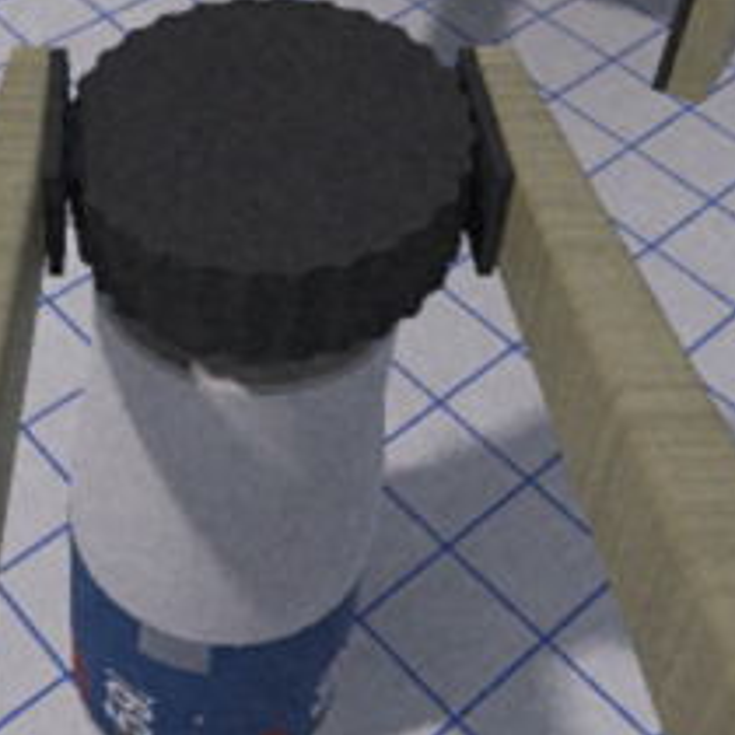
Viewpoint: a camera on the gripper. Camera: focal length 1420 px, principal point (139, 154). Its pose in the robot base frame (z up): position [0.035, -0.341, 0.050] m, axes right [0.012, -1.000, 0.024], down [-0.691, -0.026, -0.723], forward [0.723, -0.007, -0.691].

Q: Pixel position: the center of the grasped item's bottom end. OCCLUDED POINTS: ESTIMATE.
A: (266, 208)
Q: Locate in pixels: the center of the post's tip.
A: (249, 263)
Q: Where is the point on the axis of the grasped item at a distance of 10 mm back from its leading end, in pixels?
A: (266, 136)
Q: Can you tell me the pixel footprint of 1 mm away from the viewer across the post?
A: 6.9
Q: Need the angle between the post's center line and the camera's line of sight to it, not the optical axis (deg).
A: 42°
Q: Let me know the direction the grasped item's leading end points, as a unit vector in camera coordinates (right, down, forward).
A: [0.06, 0.72, 0.69]
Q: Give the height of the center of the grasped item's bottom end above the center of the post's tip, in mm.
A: 9.3 mm
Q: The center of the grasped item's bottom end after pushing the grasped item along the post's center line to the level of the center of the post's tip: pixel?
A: (258, 269)
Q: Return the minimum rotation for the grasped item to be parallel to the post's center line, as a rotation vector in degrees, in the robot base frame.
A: [5, 0, 0]
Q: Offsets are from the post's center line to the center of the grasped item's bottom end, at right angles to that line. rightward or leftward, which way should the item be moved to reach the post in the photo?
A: leftward
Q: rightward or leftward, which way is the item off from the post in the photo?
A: rightward
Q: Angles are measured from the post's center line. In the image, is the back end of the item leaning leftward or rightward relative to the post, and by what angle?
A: Leftward, 5°
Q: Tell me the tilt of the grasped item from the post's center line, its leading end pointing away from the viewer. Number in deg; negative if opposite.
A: 1
